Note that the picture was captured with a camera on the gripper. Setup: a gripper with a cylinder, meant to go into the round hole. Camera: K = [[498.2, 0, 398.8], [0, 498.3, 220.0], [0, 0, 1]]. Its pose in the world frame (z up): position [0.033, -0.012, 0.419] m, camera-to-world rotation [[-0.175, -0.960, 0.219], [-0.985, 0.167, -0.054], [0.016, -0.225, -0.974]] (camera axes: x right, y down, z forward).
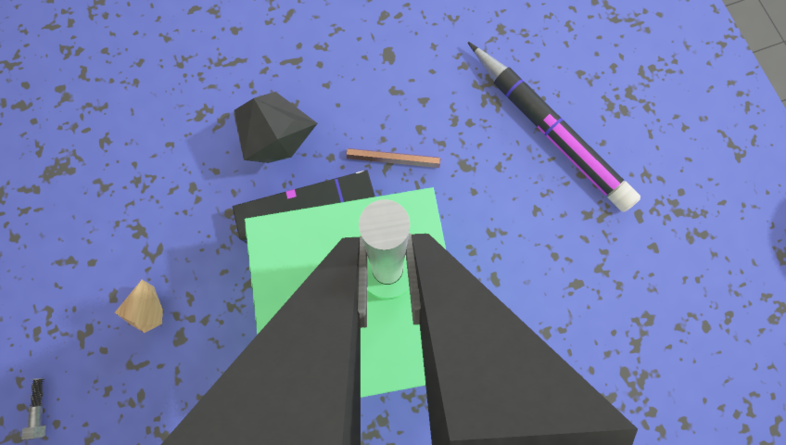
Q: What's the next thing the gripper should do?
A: It's lined up and straight, so guide it straight in.

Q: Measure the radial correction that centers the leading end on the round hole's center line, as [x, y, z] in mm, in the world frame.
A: [0.2, 0.0, 0.0]

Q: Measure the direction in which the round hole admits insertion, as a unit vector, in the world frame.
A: [0.00, 0.00, -1.00]

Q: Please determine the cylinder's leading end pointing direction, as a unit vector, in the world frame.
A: [0.01, 0.00, -1.00]
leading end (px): (387, 268)
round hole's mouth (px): (387, 268)
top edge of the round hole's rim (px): (387, 253)
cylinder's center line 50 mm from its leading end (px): (385, 243)
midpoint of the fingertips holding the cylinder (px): (385, 241)
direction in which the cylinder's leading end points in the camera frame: [-0.01, 0.22, 0.98]
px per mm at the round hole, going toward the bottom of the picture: 2.9

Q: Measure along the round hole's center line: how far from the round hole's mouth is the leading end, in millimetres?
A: Unclear when looking along the axis: about 0 to 7 mm. A side view would help.
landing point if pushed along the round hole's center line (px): (387, 269)
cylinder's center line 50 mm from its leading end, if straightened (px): (386, 242)
